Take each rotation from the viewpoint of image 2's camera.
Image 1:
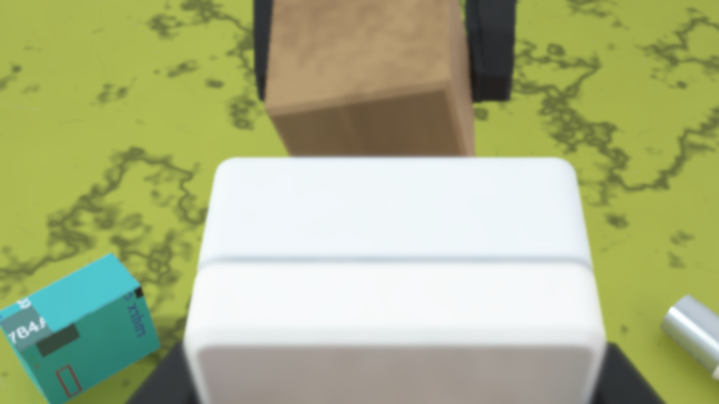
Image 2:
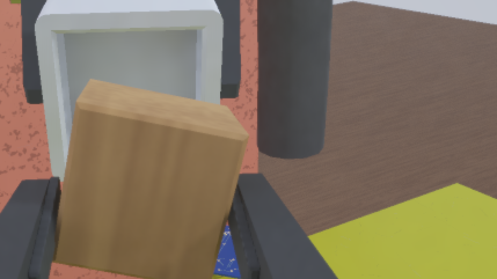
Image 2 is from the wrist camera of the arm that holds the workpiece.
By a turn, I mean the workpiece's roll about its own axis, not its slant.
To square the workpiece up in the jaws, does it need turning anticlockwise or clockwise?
Anticlockwise
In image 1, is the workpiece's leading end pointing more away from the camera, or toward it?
Toward
